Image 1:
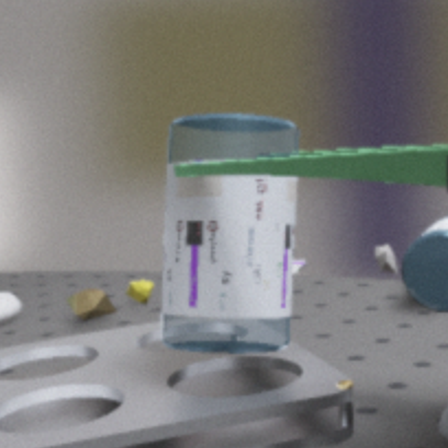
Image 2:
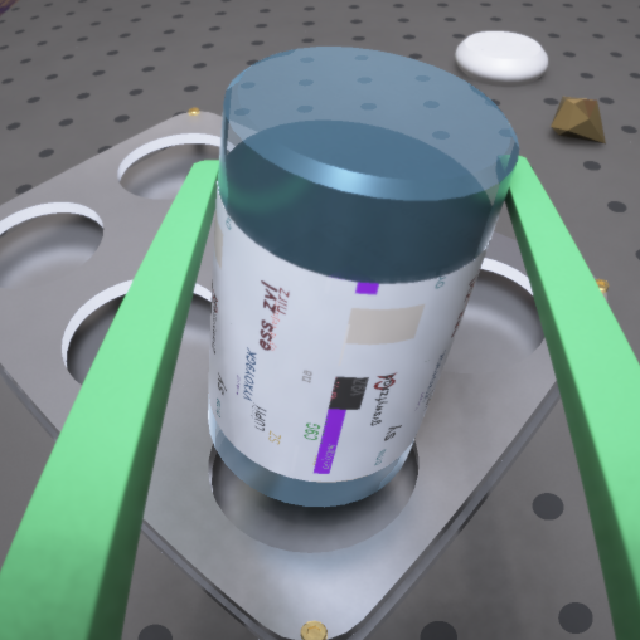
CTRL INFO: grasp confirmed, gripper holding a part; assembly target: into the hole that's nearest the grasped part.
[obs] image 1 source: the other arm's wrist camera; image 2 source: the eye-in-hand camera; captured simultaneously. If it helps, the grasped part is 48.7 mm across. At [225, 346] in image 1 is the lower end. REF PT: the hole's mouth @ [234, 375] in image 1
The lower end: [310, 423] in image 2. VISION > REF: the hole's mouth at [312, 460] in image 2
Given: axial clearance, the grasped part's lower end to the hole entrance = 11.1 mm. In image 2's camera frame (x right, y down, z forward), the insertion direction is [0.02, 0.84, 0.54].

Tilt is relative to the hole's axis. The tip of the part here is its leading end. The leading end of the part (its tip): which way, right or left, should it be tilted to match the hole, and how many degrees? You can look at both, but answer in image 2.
Right, 11°
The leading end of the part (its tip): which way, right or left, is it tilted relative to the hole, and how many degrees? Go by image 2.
Left, 11°
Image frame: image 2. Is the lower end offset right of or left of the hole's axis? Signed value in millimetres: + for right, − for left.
0
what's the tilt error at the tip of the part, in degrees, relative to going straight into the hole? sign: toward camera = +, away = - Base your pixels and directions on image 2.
-2°
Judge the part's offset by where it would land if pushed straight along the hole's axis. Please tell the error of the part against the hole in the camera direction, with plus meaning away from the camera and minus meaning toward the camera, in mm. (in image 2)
+3 mm
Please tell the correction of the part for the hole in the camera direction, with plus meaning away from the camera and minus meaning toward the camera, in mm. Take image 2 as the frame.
-3 mm
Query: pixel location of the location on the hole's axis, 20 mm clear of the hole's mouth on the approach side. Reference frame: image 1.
[230, 324]
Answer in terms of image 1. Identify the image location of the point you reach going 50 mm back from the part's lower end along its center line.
[230, 215]
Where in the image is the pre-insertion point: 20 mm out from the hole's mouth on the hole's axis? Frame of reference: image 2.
[307, 412]
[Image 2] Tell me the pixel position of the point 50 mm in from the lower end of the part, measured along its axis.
[342, 268]
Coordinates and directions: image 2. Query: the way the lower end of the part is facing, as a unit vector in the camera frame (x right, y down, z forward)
[-0.16, 0.83, 0.54]
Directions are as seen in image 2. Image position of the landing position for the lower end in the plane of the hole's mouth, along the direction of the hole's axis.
[313, 449]
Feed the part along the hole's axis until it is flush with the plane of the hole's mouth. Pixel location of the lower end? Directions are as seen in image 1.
[227, 374]
